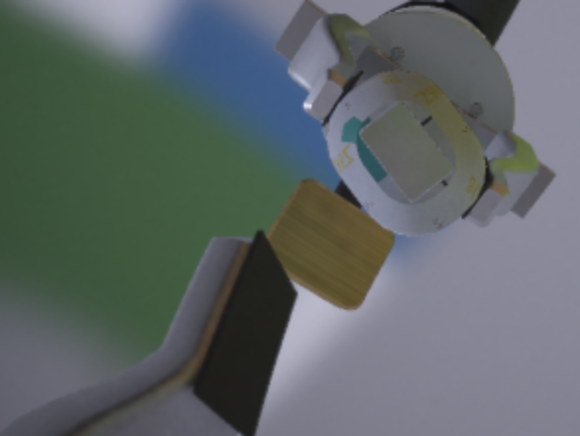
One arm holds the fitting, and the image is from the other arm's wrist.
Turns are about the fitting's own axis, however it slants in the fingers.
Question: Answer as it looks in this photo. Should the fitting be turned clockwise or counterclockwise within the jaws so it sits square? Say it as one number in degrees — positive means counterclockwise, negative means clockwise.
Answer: 19

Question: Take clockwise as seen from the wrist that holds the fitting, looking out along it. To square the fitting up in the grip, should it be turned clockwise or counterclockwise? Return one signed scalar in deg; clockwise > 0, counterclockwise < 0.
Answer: 19

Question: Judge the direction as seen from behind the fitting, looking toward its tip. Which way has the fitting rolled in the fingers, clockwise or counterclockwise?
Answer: counterclockwise

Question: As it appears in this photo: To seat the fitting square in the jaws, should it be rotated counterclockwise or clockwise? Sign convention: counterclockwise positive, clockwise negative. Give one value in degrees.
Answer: 19
